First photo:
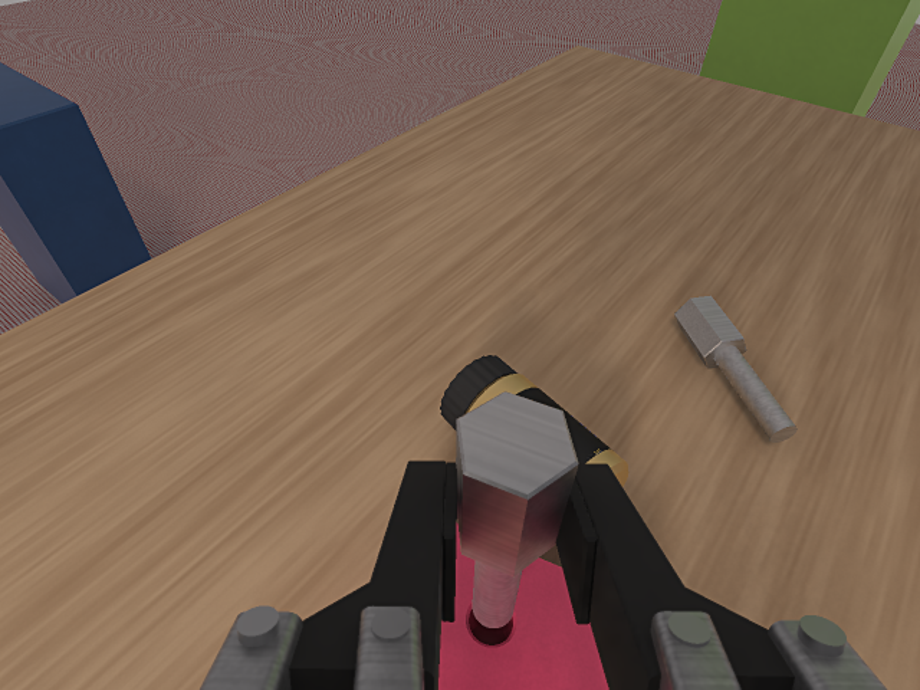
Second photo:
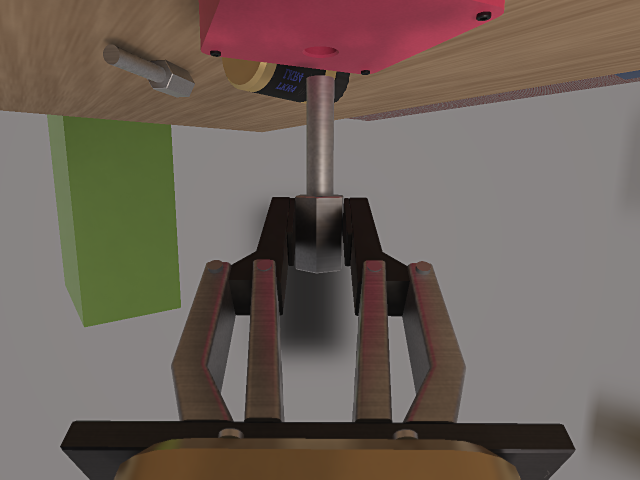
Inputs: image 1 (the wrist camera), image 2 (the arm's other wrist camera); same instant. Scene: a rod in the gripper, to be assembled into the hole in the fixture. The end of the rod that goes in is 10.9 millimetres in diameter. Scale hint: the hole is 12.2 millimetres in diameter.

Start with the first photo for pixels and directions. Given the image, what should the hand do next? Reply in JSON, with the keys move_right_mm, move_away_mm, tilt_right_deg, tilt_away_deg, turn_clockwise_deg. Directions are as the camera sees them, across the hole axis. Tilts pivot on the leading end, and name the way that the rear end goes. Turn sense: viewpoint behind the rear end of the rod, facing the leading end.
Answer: {"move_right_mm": 0.0, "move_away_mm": -0.3, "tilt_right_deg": 0, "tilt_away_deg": 0, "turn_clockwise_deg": 0}
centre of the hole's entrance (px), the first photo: (491, 619)
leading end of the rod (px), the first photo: (493, 606)
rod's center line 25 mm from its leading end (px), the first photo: (498, 565)
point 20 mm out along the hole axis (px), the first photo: (495, 591)
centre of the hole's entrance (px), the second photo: (320, 52)
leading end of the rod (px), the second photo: (320, 78)
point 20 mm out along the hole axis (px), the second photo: (320, 107)
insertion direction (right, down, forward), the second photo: [0.01, -0.99, -0.17]
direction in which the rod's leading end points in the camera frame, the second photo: [0.00, -0.99, -0.17]
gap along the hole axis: 9.5 mm
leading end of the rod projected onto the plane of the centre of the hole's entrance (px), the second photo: (320, 52)
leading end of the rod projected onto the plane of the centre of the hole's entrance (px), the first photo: (491, 618)
